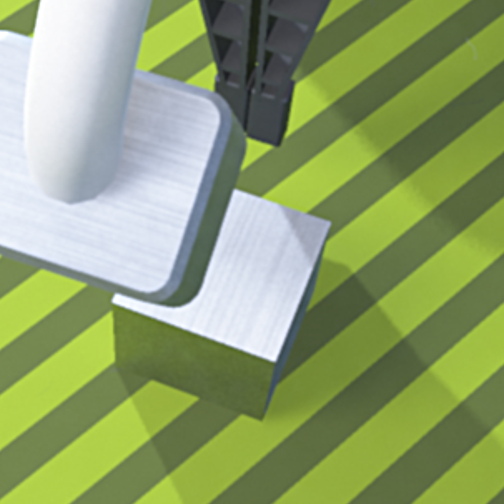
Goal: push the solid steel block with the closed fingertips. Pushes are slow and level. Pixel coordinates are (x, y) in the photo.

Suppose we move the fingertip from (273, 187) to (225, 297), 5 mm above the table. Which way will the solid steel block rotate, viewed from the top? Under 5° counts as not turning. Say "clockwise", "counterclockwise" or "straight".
straight
